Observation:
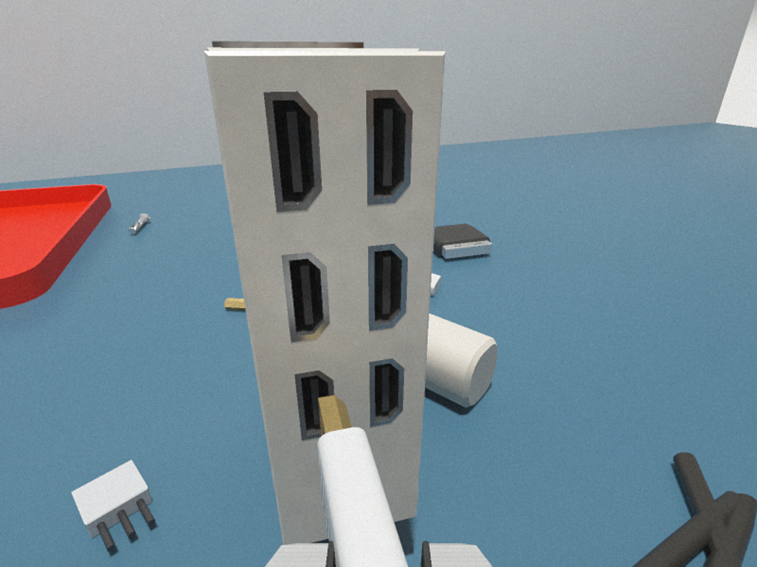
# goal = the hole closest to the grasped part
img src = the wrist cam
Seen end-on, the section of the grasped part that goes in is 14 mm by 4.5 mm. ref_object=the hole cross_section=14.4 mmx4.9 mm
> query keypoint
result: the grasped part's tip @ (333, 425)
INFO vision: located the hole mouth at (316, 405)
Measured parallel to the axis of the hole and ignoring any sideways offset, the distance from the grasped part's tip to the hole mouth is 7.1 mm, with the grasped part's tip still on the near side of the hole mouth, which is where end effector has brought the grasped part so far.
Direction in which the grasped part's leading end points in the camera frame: [-0.26, -0.44, 0.86]
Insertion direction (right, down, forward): [-0.26, -0.44, 0.86]
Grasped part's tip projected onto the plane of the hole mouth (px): (326, 398)
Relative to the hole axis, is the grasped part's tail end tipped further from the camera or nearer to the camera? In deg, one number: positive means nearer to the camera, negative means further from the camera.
0.0
